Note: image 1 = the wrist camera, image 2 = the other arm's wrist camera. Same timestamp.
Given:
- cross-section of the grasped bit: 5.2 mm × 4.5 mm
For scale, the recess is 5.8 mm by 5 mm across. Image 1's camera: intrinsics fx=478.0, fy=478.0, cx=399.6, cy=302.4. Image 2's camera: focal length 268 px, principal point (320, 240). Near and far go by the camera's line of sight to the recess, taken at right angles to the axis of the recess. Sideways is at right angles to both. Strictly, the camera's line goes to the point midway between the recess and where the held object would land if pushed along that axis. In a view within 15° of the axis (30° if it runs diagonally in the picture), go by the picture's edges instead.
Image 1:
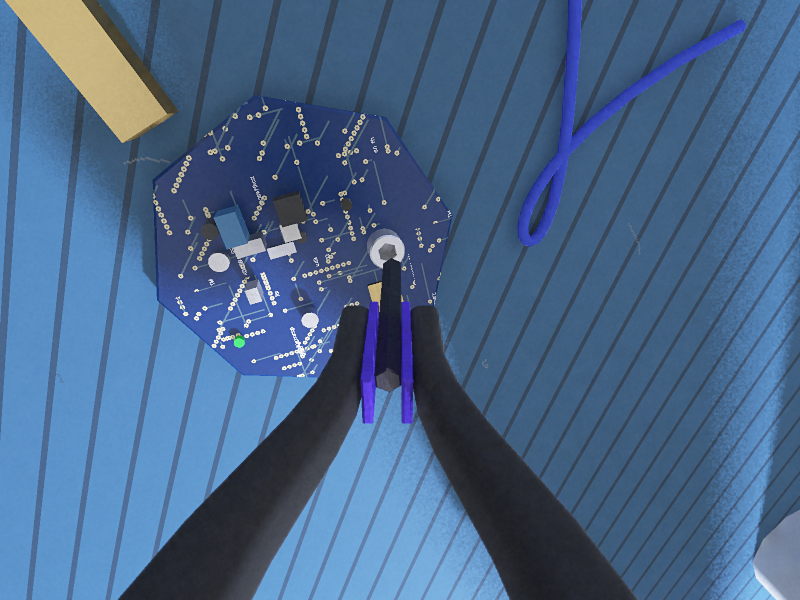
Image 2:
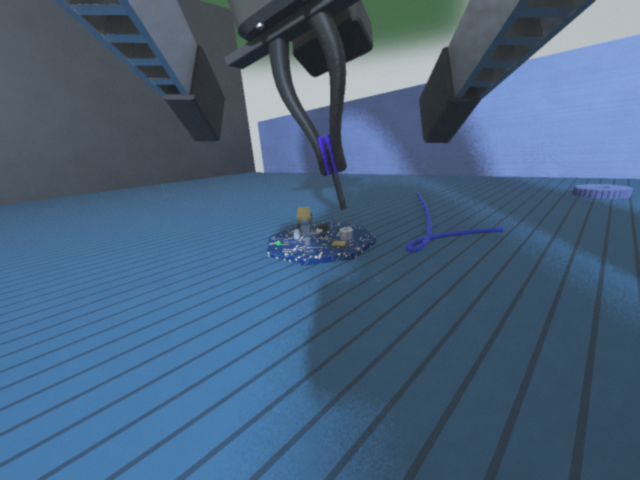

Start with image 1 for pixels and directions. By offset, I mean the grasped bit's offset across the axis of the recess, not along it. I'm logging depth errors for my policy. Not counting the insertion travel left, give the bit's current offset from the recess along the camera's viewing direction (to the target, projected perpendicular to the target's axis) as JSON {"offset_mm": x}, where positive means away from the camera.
{"offset_mm": -2.1}
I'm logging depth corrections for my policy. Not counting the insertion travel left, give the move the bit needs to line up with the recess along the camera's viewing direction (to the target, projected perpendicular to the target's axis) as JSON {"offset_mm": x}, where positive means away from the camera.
{"offset_mm": 2.1}
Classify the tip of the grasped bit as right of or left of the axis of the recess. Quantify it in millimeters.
Left, 0.8 mm
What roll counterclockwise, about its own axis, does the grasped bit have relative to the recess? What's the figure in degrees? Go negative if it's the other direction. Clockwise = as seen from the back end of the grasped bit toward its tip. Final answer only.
-8
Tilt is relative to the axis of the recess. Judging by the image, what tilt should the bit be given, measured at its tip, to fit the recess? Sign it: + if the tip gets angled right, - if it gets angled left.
-11°
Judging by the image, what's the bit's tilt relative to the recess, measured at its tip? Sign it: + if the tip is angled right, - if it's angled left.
11°
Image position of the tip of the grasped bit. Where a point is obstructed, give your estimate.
(392, 266)
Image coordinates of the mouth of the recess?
(387, 252)
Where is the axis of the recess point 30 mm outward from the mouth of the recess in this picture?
(409, 291)
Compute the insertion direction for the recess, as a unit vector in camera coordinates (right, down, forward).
[-0.20, -0.40, 0.89]
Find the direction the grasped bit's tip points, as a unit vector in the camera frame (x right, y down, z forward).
[0.00, -0.46, 0.89]
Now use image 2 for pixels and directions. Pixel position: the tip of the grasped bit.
(343, 208)
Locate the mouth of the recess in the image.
(346, 229)
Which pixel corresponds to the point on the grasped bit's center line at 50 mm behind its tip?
(327, 144)
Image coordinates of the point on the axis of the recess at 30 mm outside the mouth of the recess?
(344, 191)
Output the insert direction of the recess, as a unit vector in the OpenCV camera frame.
[0.07, 0.94, 0.32]
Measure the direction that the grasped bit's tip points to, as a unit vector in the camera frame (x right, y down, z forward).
[0.27, 0.92, 0.27]
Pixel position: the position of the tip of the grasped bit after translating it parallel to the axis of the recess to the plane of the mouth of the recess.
(344, 228)
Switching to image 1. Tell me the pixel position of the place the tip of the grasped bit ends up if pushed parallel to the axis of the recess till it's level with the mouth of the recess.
(382, 248)
